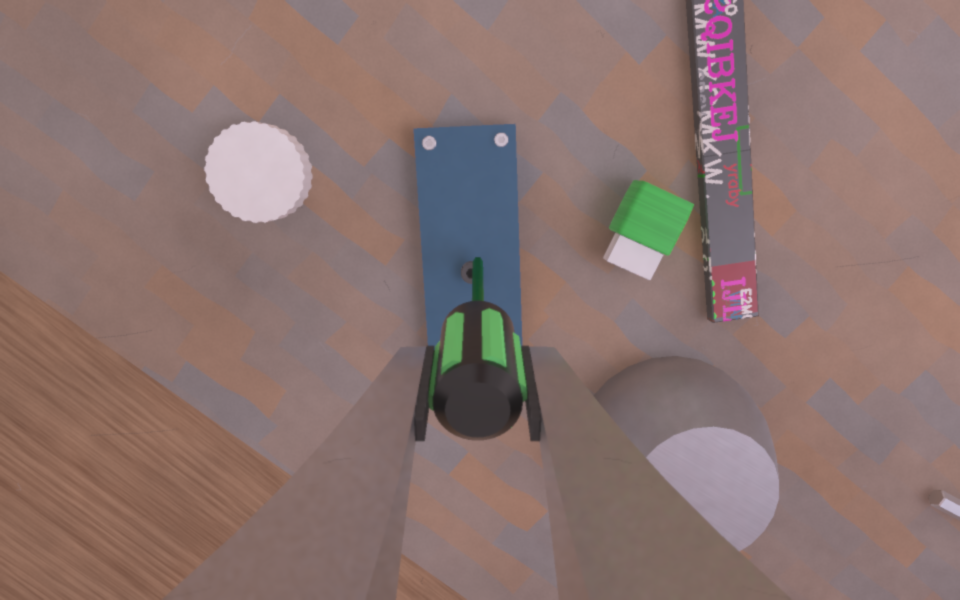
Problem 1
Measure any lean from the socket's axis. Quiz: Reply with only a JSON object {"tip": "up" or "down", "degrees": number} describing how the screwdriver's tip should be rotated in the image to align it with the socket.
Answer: {"tip": "down", "degrees": 11}

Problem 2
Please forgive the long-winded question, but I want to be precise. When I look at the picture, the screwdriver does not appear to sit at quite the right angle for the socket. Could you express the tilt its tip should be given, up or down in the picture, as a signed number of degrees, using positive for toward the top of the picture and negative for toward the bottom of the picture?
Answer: -11°

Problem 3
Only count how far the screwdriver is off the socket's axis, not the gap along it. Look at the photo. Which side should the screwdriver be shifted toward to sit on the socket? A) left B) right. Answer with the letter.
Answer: A

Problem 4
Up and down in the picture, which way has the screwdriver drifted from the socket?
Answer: Up

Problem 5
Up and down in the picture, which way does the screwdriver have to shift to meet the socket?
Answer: Down
